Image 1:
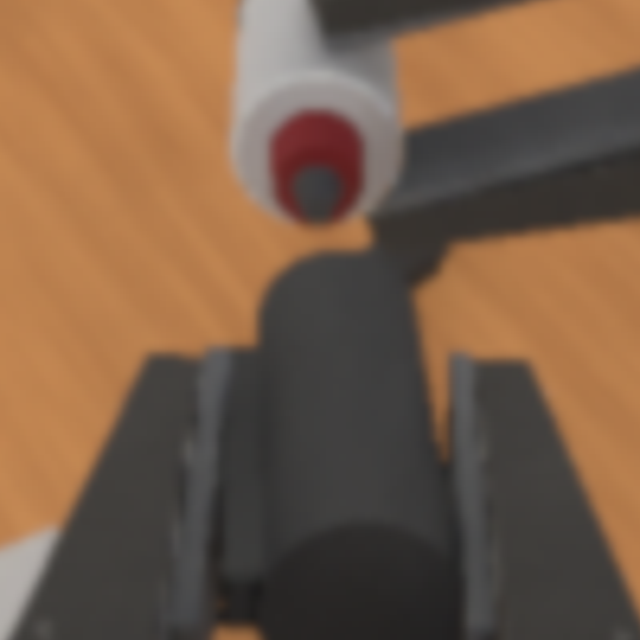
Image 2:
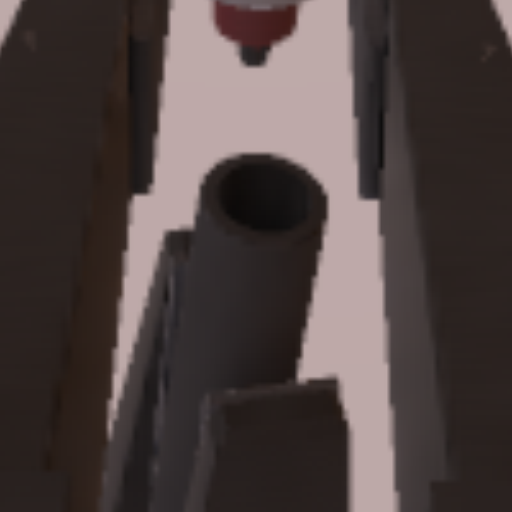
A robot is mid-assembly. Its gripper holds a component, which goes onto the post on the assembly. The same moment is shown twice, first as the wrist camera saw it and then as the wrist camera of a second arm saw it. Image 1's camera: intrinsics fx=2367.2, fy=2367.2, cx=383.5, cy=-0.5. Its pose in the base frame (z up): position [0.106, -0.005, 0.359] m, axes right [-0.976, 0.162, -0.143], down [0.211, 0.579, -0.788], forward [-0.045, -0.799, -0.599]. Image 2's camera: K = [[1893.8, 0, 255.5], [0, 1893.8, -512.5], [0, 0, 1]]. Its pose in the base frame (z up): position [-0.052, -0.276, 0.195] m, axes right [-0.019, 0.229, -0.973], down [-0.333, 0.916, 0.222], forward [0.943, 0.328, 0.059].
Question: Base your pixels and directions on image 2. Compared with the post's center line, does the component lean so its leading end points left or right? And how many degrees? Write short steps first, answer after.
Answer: Leading end at (264, 197)
20 mm back along its center line: (239, 342)
If it were straight, that would be at (257, 337)
The difference has a component of 18.3 px left
At about 9.35 px/mm, that's 18.3 / 9.35 = 2.0 mm
Its rear end leans asin(2.0 / 20) = 6° that way, so its leading end points right
=> 6° right
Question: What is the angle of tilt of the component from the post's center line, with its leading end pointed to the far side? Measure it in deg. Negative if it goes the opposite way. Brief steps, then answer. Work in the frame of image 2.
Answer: Leading end at (264, 197)
20 mm back along its center line: (239, 342)
If it were straight, that would be at (257, 337)
The difference has a component of 7.2 px to the near side
At about 7.71 px/mm, that's 7.2 / 7.71 = 0.9 mm
Its rear end leans asin(0.9 / 20) = 3° that way, so its leading end points to the far side
=> 3
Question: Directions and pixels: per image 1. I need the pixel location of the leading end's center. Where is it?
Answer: (336, 323)
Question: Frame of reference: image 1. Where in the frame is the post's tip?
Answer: (317, 212)
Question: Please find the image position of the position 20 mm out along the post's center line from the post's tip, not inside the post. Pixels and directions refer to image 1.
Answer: (319, 324)
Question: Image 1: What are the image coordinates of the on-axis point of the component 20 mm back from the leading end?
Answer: (346, 431)
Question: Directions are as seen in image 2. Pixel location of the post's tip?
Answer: (253, 57)
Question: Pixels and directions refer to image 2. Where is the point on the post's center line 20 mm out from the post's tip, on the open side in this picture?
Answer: (246, 208)
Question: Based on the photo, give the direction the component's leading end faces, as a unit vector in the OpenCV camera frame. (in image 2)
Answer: [0.13, -0.92, -0.37]
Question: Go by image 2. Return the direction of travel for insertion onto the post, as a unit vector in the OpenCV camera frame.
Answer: [0.03, -0.91, -0.42]
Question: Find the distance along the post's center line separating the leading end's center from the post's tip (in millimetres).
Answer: 17.2
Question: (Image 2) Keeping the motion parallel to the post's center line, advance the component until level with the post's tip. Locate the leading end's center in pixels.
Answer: (270, 66)
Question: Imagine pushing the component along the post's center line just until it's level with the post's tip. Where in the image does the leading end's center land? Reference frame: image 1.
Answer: (334, 227)
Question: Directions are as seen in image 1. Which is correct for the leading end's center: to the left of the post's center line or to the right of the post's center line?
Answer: right
